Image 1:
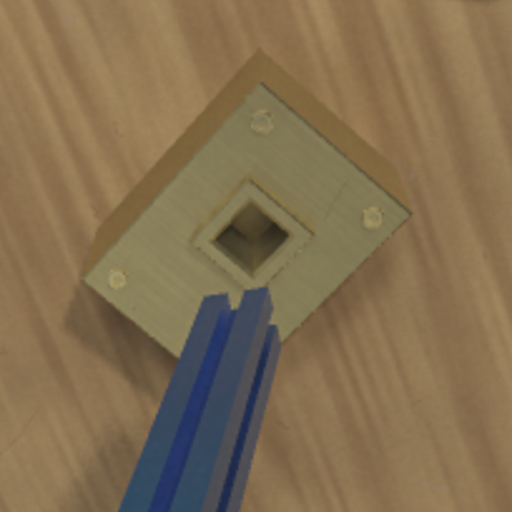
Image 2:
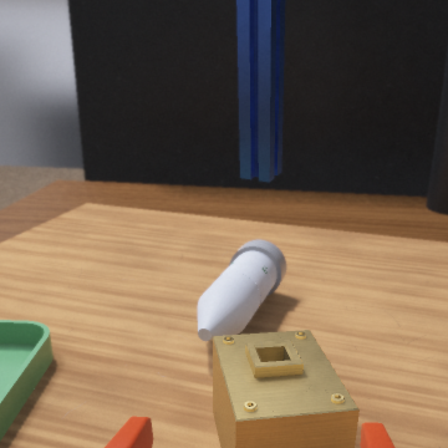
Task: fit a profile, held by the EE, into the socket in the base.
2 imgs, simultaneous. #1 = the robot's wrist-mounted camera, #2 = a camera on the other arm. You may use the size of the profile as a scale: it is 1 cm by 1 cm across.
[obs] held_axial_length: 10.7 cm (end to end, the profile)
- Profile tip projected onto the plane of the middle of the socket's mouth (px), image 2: (255, 347)
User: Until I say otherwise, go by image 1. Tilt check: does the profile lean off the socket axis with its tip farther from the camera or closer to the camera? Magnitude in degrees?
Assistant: Closer, 3°
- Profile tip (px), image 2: (261, 175)
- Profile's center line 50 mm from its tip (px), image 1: (189, 486)
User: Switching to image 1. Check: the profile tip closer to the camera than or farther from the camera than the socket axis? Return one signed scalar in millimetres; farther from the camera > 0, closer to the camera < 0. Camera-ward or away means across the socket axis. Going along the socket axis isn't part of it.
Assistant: -7.1
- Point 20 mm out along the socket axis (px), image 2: (276, 301)
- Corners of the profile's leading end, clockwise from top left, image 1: (203, 296), (268, 286), (281, 345), (217, 354)
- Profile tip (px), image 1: (242, 321)
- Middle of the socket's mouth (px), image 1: (252, 238)
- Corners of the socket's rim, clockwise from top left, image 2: (256, 346), (284, 344), (291, 358), (262, 360)
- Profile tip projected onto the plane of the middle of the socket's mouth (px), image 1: (243, 204)
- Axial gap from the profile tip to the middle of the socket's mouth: 63.0 mm
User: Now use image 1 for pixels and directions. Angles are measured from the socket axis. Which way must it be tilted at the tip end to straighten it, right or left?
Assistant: left
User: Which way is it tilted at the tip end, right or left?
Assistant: right
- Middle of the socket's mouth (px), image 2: (273, 352)
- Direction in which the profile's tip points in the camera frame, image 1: [0.25, -0.43, 0.87]
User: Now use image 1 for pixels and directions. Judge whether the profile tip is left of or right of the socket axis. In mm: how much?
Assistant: Left, 1.7 mm
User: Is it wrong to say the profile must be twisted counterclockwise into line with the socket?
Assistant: No
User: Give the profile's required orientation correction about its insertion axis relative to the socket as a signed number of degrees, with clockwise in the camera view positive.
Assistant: -36°
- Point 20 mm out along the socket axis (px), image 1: (252, 272)
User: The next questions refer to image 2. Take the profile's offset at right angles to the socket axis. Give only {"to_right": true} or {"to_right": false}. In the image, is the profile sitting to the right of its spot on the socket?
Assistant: {"to_right": false}
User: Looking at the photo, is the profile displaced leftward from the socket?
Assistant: Yes
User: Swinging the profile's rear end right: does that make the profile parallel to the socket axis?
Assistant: Yes
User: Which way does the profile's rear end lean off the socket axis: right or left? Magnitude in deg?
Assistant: Left, 2°
